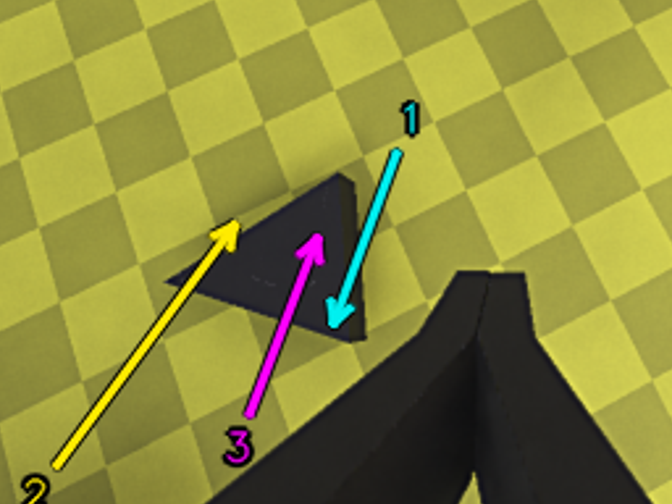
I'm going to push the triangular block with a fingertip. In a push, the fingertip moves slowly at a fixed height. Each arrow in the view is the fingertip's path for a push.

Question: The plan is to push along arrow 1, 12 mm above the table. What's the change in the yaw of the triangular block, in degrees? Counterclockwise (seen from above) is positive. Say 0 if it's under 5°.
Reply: -16
